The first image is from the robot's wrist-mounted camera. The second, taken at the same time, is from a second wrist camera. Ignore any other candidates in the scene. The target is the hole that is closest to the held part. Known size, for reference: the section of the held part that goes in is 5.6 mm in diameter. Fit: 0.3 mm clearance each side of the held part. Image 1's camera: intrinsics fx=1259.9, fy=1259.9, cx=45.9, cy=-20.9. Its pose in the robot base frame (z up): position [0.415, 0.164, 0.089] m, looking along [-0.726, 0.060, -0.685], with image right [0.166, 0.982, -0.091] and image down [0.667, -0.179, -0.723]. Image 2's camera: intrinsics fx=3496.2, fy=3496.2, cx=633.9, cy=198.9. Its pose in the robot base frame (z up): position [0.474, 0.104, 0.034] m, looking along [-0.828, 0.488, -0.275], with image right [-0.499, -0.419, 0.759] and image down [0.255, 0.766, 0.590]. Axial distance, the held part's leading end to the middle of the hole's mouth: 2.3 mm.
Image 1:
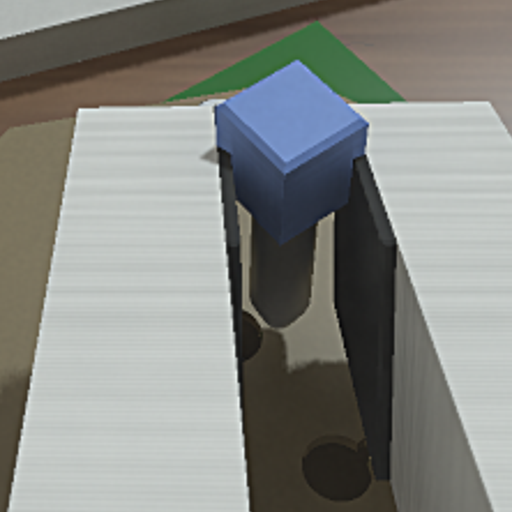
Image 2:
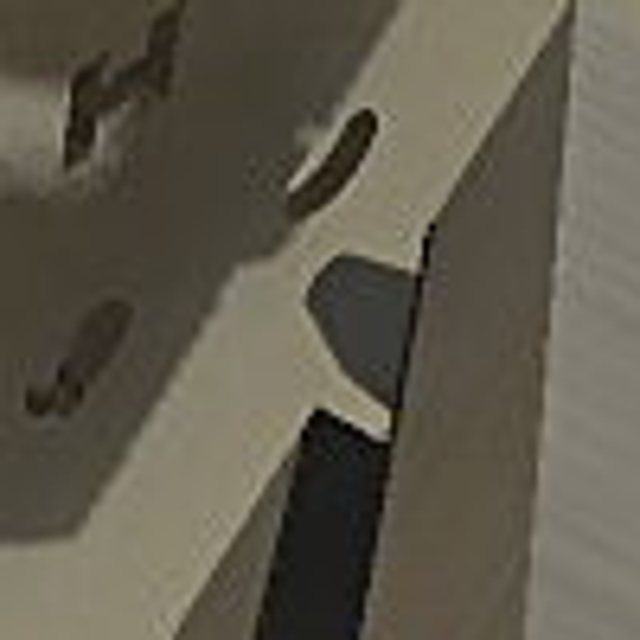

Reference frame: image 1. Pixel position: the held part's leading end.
[278, 314]
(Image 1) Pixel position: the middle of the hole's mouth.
[230, 334]
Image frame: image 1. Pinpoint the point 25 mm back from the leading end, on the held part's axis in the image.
[289, 144]
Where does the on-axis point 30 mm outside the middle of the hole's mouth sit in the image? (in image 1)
[233, 130]
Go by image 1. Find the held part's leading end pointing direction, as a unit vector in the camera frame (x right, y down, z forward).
[0.09, 0.72, 0.68]
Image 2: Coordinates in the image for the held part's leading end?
[327, 279]
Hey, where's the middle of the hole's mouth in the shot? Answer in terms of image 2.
[330, 166]
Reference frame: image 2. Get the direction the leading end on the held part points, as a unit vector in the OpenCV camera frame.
[-0.76, -0.59, 0.28]
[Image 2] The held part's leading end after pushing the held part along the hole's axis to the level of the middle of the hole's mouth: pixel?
[288, 247]
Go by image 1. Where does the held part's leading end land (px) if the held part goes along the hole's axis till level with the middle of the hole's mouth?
[277, 327]
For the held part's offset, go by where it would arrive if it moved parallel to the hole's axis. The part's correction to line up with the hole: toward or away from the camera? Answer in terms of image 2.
Toward
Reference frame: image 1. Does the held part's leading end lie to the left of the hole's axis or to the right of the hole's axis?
right
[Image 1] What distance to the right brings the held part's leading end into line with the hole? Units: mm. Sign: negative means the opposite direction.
-4.4
